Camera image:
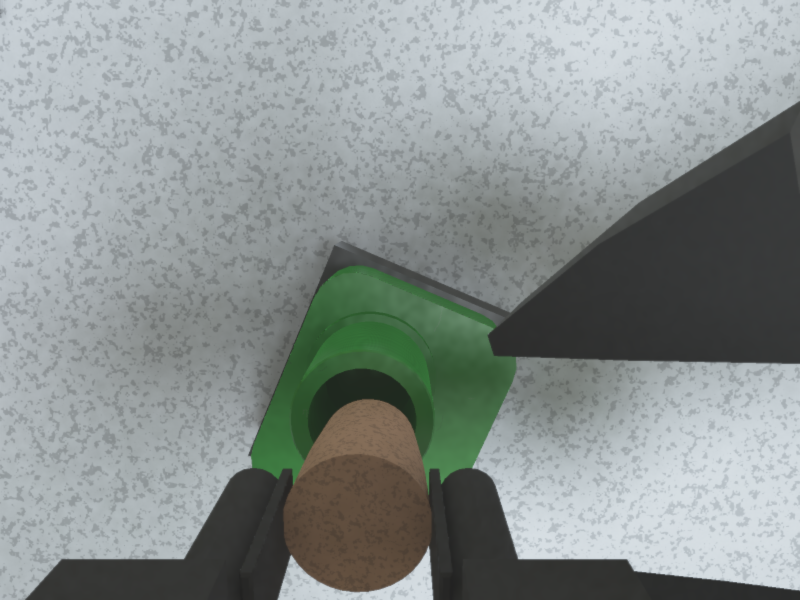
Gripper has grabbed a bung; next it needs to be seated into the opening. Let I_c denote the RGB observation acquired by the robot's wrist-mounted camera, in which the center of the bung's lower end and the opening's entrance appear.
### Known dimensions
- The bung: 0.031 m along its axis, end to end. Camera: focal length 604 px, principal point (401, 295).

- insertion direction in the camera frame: [0.00, -0.14, 0.99]
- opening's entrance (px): (362, 421)
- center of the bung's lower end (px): (369, 443)

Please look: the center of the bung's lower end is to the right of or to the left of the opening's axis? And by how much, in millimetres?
right, 2.2 mm

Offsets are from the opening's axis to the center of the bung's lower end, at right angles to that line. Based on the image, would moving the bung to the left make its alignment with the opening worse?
No
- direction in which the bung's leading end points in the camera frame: [0.01, -0.17, 0.98]
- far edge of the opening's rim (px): (354, 472)

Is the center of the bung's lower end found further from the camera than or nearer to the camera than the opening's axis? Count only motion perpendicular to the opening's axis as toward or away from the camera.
further

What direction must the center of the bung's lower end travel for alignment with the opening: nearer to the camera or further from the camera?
nearer
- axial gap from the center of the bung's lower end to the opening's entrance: 3.8 mm
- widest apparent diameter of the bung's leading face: 93 px
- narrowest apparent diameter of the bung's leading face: 87 px

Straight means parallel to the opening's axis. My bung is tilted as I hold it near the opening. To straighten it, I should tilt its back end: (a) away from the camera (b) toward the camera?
b

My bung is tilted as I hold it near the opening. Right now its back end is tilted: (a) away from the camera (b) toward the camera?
a
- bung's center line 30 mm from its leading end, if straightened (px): (359, 516)
